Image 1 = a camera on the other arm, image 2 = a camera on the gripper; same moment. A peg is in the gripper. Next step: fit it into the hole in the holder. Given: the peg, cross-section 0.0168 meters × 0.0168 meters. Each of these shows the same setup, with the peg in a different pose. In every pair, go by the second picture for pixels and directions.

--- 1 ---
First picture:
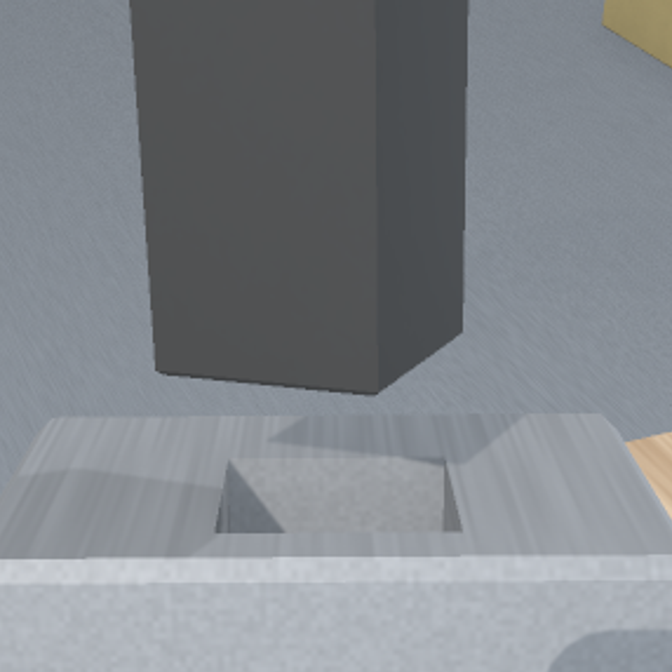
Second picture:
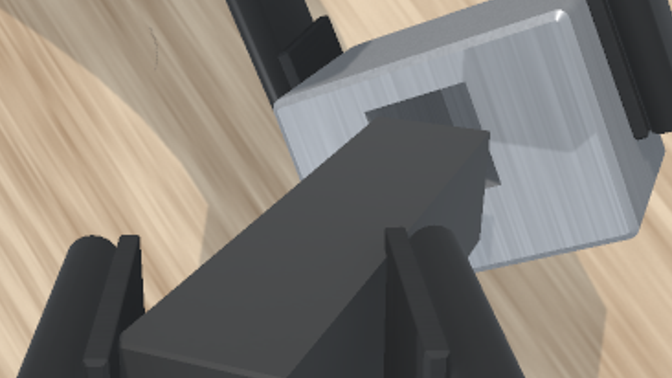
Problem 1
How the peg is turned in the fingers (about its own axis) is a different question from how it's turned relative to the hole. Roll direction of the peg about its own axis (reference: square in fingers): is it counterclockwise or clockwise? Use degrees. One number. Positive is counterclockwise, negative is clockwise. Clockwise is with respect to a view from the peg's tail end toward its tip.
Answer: -3.4
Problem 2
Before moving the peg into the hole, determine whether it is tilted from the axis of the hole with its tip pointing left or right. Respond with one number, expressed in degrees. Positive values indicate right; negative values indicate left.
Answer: -0.3
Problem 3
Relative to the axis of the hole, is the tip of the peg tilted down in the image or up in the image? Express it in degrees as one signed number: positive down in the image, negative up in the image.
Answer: 1.6
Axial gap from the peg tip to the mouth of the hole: 0.0097 m

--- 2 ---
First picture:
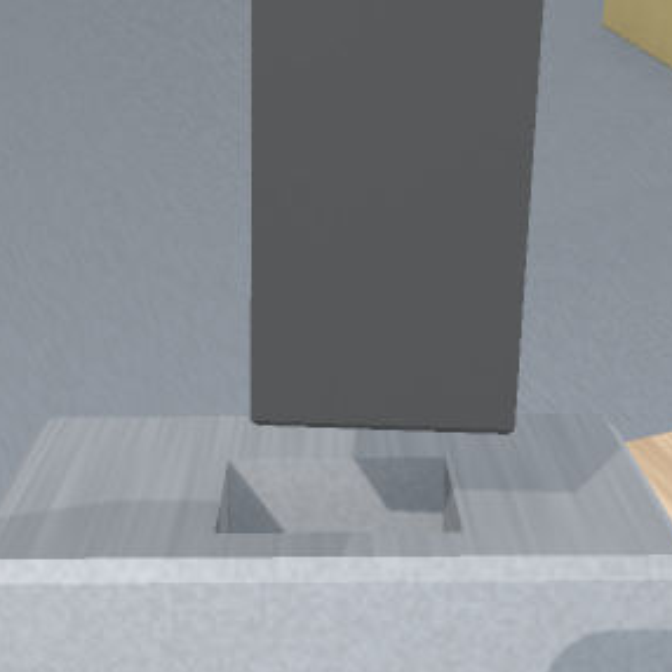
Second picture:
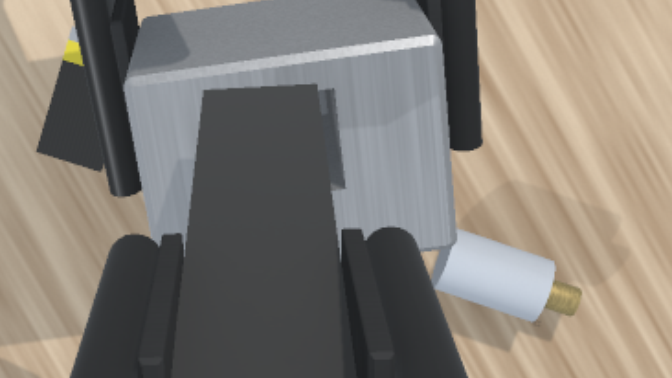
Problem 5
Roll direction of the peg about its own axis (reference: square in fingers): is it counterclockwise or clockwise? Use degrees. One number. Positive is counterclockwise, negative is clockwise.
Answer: 1.5
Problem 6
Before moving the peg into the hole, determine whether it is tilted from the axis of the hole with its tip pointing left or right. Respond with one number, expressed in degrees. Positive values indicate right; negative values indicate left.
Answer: 1.4
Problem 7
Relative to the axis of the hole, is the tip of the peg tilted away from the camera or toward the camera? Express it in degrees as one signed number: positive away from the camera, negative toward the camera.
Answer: -2.5
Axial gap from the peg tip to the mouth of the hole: 0.0081 m
